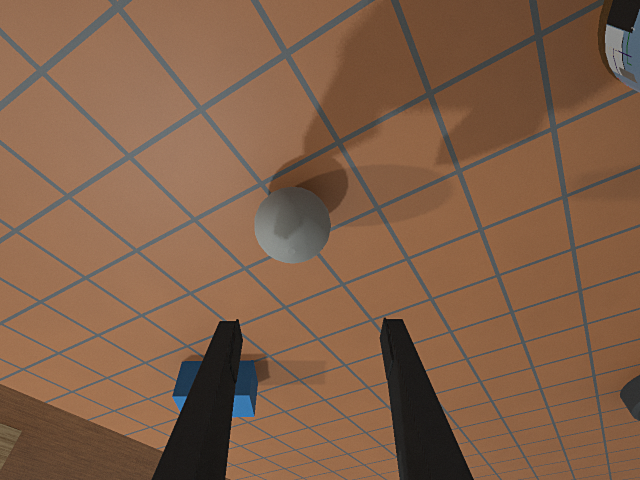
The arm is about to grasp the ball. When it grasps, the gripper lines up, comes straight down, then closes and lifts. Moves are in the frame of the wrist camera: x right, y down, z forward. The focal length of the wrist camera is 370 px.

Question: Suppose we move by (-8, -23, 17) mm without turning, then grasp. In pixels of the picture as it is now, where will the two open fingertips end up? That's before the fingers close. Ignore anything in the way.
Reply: (231, 267) and (357, 265)

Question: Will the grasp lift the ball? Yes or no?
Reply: No
